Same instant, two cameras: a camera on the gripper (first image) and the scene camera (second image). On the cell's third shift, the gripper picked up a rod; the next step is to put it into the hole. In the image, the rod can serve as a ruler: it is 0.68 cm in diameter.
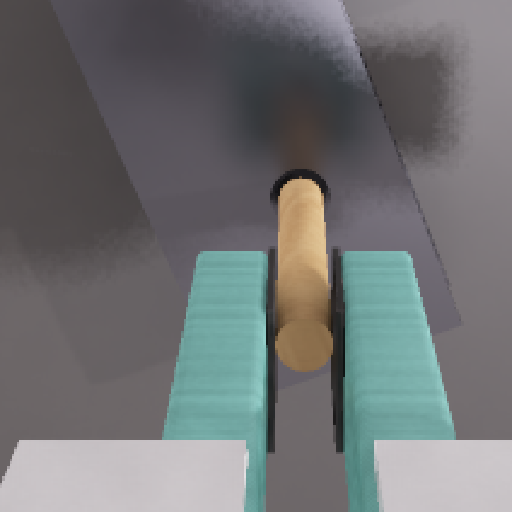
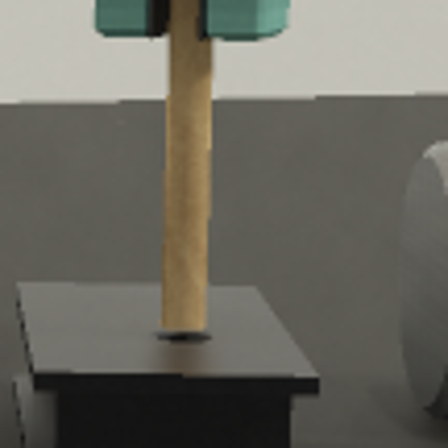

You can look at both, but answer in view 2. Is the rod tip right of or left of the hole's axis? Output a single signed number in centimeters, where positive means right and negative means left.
+0.01
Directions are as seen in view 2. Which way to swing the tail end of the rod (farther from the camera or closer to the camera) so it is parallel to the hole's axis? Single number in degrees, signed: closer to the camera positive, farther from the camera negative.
0
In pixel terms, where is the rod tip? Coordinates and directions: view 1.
(300, 198)
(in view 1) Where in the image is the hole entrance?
(300, 197)
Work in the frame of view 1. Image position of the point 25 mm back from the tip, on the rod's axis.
(302, 255)
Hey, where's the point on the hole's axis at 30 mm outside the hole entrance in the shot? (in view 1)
(302, 266)
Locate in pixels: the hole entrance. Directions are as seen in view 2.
(181, 336)
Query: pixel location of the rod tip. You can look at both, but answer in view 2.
(182, 326)
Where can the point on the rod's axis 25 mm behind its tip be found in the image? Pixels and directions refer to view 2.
(187, 166)
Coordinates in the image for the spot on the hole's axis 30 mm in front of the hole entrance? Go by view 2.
(187, 143)
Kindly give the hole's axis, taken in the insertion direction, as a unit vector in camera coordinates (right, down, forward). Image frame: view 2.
[0.00, 0.99, 0.15]
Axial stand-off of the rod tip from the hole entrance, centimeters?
0.15 cm
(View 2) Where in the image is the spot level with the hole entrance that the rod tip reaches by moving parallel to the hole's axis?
(182, 336)
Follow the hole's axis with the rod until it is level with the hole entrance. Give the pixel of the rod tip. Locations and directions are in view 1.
(300, 195)
